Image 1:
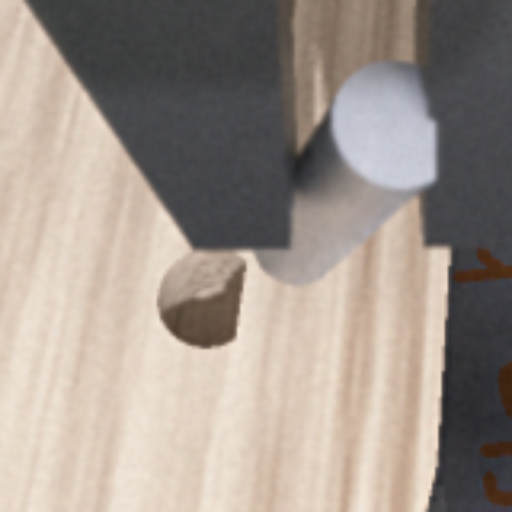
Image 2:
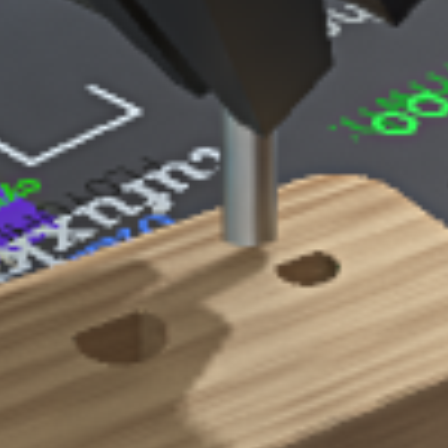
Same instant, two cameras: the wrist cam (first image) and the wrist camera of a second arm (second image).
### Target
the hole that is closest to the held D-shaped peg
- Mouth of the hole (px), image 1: [209, 297]
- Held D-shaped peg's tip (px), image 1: [296, 240]
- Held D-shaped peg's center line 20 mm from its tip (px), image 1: [346, 182]
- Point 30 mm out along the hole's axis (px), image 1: [156, 135]
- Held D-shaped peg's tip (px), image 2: [249, 237]
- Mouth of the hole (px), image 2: [307, 267]
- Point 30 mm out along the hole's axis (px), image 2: [307, 65]
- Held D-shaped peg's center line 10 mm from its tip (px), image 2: [248, 164]
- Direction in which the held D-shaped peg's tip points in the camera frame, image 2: [0.02, 0.97, 0.23]
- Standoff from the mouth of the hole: 2.6 mm
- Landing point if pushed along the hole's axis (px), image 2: [249, 254]
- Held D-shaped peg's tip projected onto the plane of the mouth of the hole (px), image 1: [298, 251]
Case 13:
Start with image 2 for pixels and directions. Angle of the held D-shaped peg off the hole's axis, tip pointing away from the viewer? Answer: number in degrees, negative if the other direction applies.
-16
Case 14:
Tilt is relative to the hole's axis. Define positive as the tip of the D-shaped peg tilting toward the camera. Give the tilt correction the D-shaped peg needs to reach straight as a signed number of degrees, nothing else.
-16
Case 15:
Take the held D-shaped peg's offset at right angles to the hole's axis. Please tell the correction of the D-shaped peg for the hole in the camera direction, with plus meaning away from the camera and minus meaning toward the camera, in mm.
-3.2 mm
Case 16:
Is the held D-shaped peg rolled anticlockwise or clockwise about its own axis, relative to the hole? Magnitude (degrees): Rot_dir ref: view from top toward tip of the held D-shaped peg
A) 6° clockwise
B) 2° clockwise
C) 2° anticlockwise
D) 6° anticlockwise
D
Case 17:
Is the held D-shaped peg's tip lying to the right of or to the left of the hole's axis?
Left
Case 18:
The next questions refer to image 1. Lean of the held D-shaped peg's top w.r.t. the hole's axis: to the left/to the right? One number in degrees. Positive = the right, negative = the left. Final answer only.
10
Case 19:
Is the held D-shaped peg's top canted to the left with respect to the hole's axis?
No
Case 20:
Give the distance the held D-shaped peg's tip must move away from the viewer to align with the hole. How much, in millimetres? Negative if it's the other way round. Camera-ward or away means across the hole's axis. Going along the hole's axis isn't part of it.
-2.1
